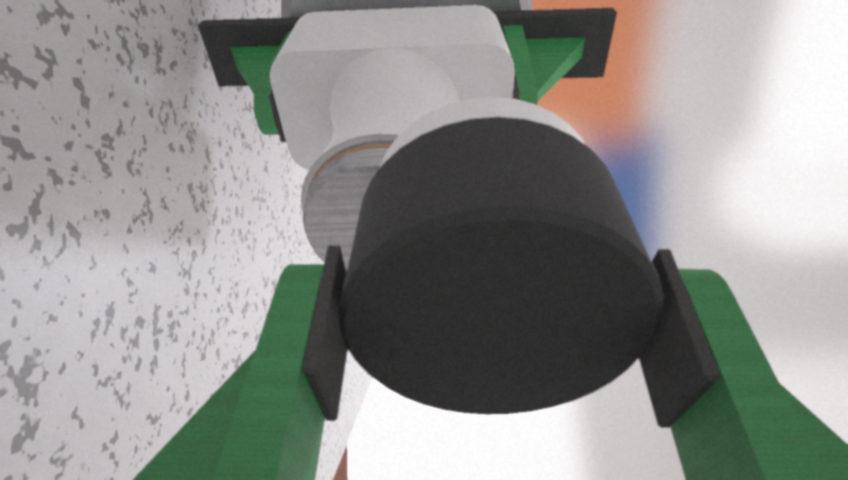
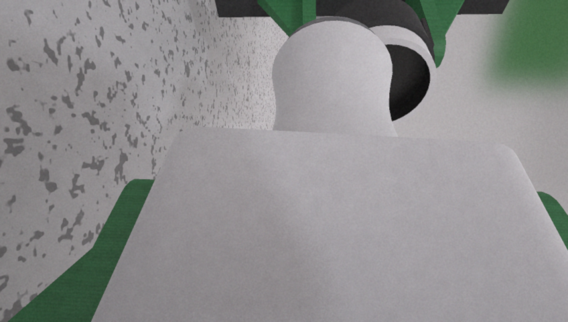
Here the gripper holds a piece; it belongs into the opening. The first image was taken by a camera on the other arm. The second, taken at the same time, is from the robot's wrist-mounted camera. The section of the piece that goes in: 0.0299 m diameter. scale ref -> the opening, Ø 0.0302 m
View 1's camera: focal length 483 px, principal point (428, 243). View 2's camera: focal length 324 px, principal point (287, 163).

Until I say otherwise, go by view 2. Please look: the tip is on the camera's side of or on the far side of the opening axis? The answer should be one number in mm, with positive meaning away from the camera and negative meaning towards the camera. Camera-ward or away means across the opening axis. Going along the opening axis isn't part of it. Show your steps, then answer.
Tip at (330, 66), opening at (379, 88)
Gap along the axis ≈ 4.4 mm
Pushed straight in, it lands at (329, 58)
Its miss has a component of 41.4 px towards the camera
Scale that way ≈ 2.78 px/mm
Offset = 41.4 / 2.78 = 14.9 mm
Final answer: -14.9

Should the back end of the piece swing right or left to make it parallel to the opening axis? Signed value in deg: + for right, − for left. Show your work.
Tip at (330, 66)
50 mm back along its center line: (332, 214)
If it were straight, that would be at (343, 214)
The difference has a component of 10.1 px left
At about 5.43 px/mm, that's 10.1 / 5.43 = 1.9 mm
Its back end leans asin(1.9 / 50) = 2° that way, so its tip points right
Final answer: 2
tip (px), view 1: (385, 232)
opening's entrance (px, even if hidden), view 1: (483, 199)
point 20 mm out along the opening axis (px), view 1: (477, 135)
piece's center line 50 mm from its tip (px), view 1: (396, 106)
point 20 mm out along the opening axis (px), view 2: (390, 131)
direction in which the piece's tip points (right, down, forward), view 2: [0.08, -0.74, 0.66]
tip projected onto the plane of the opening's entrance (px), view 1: (383, 249)

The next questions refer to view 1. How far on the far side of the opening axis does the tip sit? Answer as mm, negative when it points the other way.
11.4

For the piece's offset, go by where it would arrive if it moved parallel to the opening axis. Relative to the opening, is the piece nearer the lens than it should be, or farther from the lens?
Farther
